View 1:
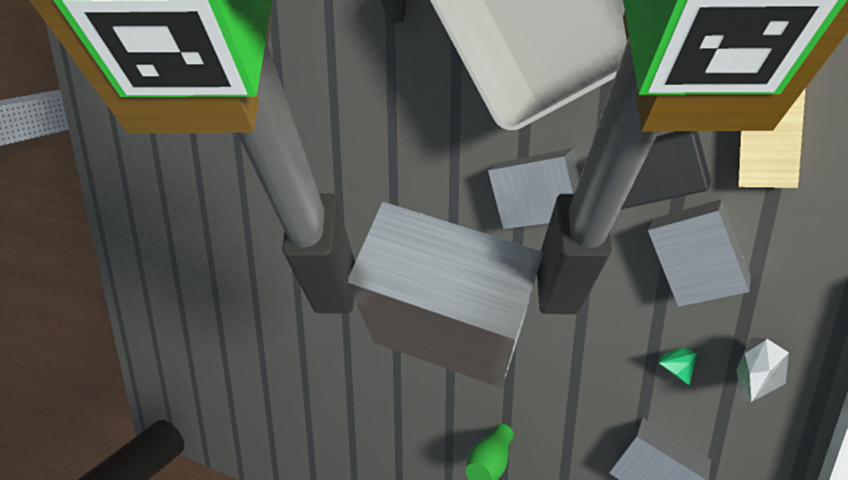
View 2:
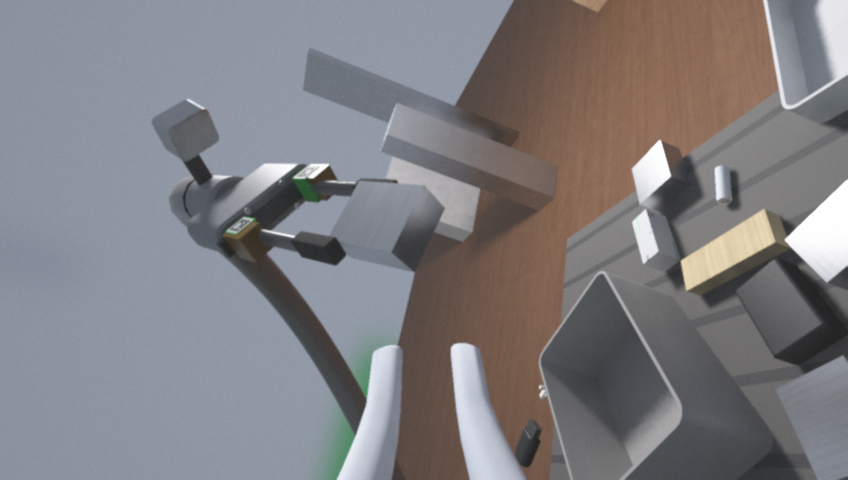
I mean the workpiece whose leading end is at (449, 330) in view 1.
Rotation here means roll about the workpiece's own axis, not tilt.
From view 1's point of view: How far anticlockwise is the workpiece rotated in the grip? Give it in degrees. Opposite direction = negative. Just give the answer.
-20
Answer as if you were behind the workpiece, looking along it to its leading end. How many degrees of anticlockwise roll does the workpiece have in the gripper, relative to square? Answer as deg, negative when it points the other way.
-20
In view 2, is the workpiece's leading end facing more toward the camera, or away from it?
toward
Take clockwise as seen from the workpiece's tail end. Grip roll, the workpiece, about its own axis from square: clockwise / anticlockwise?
clockwise
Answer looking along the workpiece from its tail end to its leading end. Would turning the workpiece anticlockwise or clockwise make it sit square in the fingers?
anticlockwise
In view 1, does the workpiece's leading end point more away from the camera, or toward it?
away
